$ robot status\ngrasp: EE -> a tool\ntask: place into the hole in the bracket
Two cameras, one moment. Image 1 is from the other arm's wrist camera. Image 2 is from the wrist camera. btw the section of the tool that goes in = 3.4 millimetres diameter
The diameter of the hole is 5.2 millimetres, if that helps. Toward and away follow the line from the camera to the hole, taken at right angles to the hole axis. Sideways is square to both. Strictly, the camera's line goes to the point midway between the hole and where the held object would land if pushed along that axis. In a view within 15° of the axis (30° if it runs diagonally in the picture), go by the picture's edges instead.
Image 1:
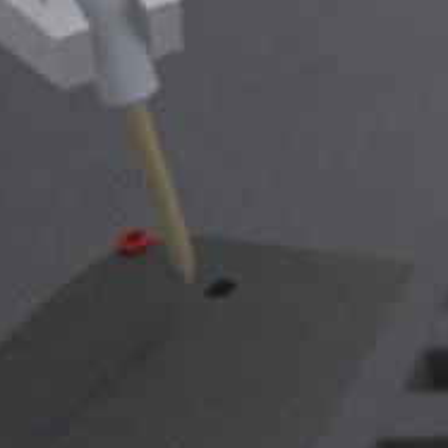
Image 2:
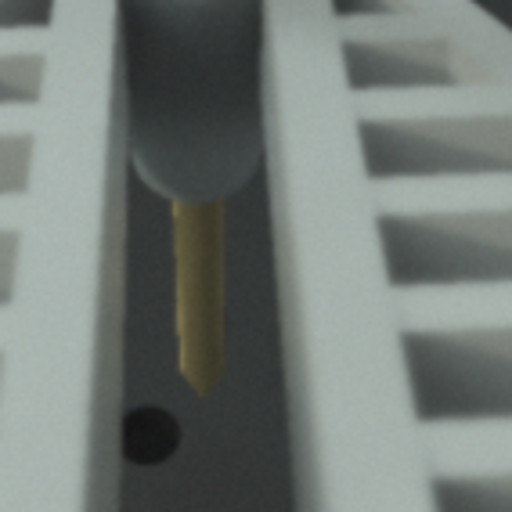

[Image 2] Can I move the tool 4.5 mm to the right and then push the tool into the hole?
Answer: Not yet. That move goes the wrong way. Swing the tool's upper end 6.0° further from the camera, pivoting on its tip. Shift the tool 4.5 mm to the left. Then slide it straight in.
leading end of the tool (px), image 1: (190, 282)
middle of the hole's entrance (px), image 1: (220, 288)
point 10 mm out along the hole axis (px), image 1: (207, 242)
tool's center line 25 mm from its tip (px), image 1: (149, 155)
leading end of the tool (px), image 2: (203, 394)
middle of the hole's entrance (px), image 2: (148, 435)
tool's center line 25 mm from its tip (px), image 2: (199, 234)
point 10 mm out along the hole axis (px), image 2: (142, 365)
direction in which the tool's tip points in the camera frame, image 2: [-0.02, 0.67, 0.75]
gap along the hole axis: 4.3 mm
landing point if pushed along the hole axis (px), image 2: (205, 424)
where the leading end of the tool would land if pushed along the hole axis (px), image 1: (195, 302)
